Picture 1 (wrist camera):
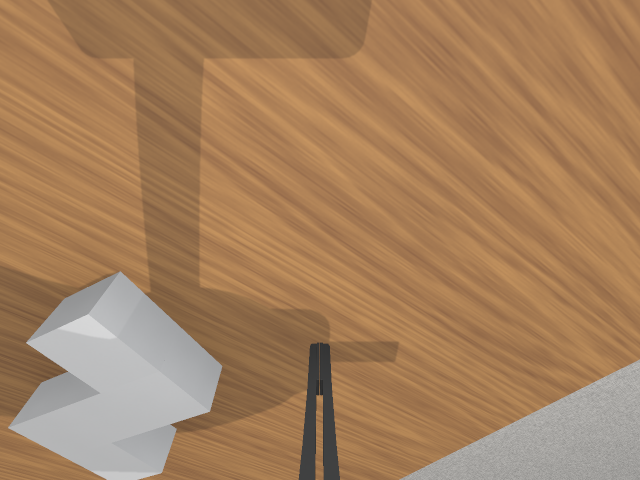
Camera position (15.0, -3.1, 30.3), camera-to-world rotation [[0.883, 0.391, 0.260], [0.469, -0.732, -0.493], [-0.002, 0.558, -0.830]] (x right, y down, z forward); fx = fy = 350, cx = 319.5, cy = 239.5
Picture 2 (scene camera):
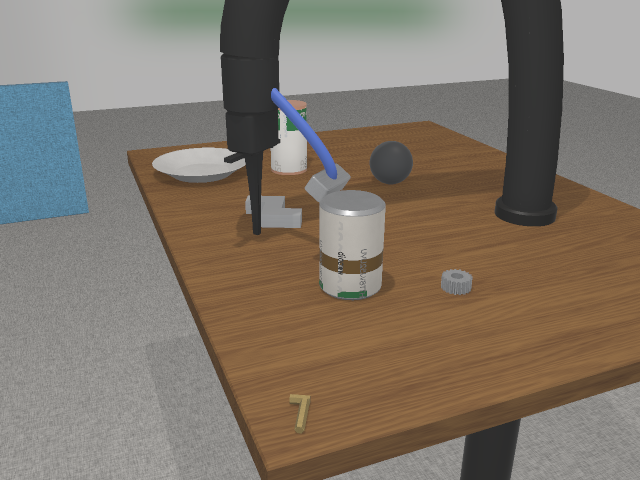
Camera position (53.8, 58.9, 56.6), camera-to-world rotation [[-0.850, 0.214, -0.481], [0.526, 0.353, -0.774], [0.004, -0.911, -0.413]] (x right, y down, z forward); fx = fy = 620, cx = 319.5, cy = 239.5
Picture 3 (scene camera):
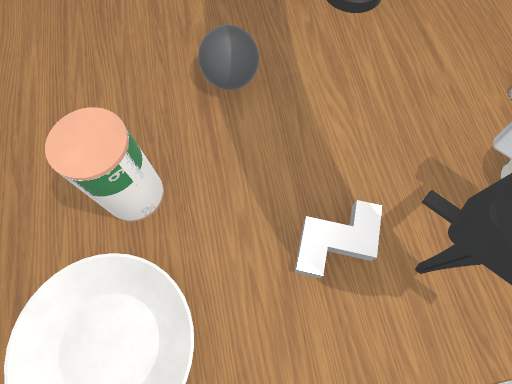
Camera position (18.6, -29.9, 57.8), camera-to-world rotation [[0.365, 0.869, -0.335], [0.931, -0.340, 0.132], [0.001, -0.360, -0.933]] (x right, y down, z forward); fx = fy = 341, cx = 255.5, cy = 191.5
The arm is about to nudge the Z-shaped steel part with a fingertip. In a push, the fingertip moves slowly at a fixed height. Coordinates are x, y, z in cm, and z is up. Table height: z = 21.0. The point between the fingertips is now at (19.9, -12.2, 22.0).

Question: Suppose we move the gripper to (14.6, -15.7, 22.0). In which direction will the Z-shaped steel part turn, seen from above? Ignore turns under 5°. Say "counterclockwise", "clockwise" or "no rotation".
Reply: counterclockwise

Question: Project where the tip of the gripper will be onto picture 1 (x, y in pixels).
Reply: (149, 360)

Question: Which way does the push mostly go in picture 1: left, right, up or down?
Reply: left

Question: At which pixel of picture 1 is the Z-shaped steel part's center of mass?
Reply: (118, 395)
